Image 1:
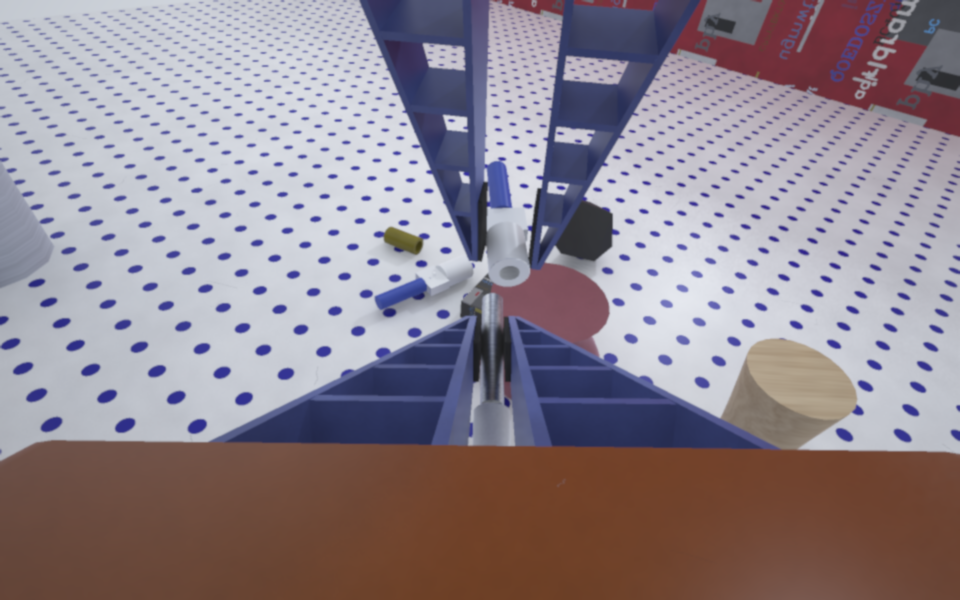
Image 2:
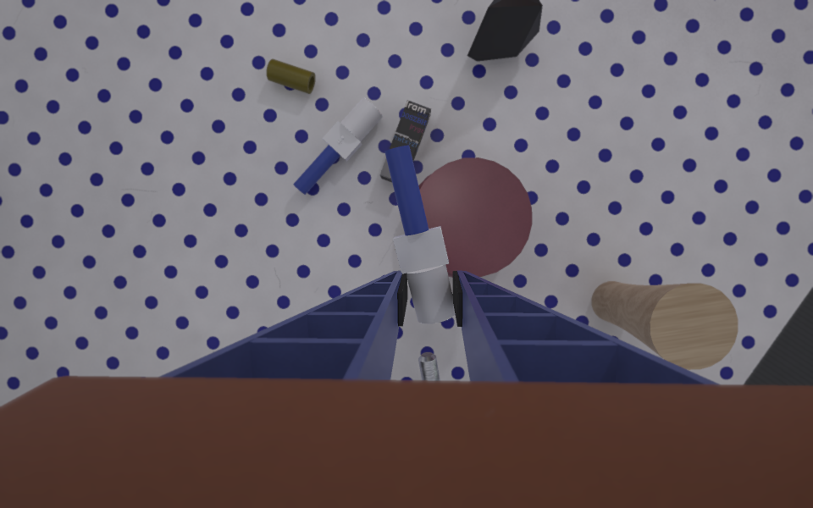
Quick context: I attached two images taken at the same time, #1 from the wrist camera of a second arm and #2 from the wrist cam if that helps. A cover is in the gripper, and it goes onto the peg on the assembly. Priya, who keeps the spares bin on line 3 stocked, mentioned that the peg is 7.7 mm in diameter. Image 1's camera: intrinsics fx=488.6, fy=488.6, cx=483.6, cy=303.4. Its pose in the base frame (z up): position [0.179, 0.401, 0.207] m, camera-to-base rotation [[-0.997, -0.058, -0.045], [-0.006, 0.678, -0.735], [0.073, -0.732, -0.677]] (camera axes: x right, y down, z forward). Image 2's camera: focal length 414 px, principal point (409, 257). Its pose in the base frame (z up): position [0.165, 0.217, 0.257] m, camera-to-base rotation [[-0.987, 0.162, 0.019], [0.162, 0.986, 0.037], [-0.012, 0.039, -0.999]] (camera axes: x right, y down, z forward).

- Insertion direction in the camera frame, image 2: [0.16, 0.97, 0.18]
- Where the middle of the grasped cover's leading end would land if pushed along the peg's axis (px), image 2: (442, 349)

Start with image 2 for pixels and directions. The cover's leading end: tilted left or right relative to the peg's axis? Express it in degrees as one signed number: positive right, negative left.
4
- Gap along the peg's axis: 15.0 mm
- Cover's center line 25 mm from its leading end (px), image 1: (504, 231)
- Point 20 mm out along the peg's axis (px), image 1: (492, 258)

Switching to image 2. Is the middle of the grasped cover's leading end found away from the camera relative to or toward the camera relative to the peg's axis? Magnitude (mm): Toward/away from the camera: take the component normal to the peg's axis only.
2.5 mm away

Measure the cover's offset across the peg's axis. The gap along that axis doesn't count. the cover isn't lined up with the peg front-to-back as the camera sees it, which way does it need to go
forward, toward the camera
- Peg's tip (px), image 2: (426, 354)
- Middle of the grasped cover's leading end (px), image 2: (437, 316)
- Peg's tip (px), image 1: (492, 297)
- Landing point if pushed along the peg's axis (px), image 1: (510, 302)
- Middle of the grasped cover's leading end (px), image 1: (509, 273)
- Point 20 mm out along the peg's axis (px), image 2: (419, 309)

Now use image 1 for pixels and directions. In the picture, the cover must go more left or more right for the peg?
More left

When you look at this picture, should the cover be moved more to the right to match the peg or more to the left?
left
